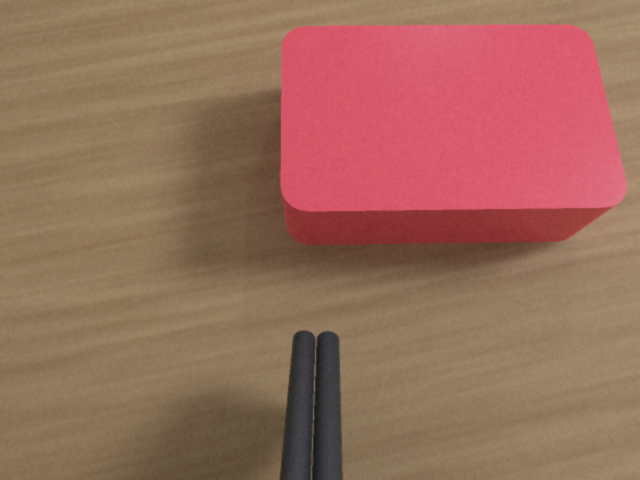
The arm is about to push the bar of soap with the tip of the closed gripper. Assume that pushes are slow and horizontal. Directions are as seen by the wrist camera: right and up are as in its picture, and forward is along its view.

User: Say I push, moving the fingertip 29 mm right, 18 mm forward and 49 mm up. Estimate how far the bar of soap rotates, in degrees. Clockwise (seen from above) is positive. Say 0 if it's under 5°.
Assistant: 0

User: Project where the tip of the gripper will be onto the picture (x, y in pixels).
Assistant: [428, 155]

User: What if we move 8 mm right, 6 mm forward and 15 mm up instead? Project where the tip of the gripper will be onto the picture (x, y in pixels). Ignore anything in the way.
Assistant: [351, 297]

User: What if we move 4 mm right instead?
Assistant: [334, 367]
